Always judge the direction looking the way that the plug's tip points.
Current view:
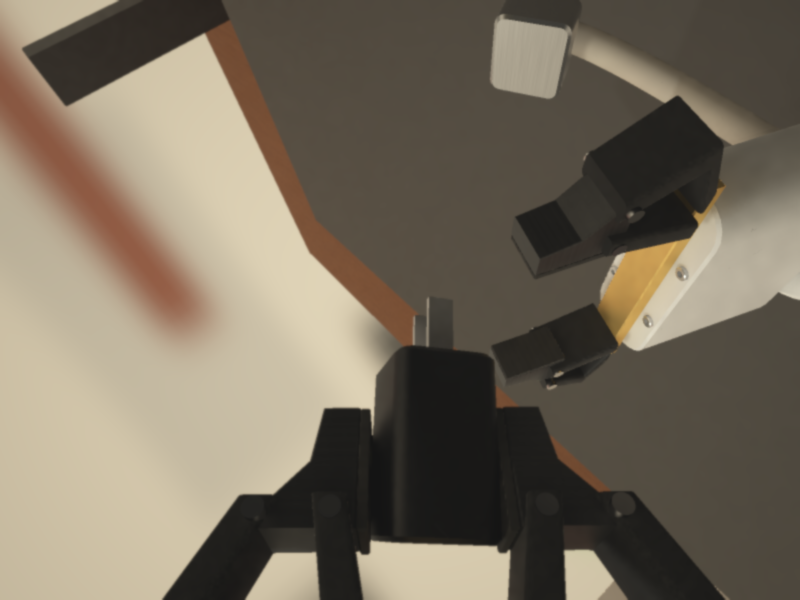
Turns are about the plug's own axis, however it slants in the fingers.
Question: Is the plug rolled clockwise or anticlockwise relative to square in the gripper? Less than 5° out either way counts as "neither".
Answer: clockwise

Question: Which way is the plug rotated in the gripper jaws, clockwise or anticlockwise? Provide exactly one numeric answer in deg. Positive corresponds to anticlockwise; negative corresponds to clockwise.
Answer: -14
